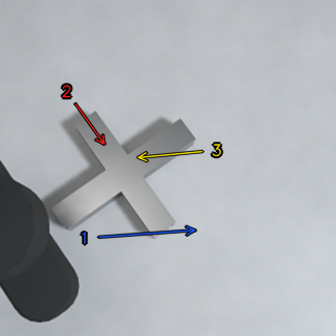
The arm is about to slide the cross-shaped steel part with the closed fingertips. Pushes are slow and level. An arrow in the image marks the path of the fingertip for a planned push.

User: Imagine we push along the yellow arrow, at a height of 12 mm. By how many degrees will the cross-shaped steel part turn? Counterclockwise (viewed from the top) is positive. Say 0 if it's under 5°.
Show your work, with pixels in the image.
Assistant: The push goes from (202, 151) to (138, 157).
In the image, it goes mostly left.
The center of mass is at (125, 175).
The push's line passes above the center of mass.
Pushing left, above the center of mass, turns it counterclockwise.
Answer: 24
